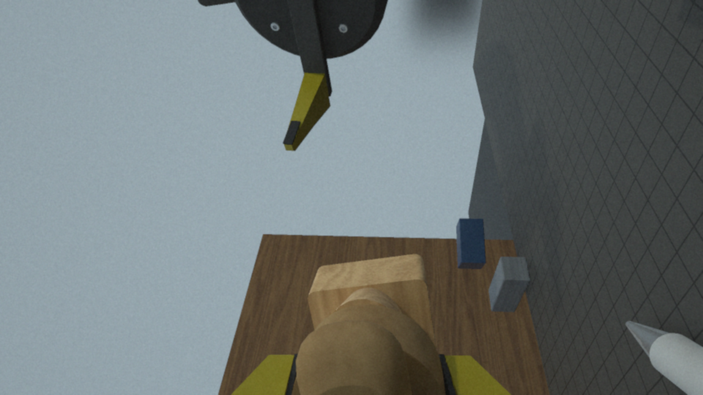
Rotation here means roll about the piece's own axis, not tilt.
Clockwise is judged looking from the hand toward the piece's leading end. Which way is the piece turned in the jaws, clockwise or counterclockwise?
Counterclockwise
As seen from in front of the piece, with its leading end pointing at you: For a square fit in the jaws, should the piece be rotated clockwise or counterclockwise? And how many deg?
9.9° counterclockwise
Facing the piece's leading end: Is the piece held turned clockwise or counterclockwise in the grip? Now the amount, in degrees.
9.9° clockwise
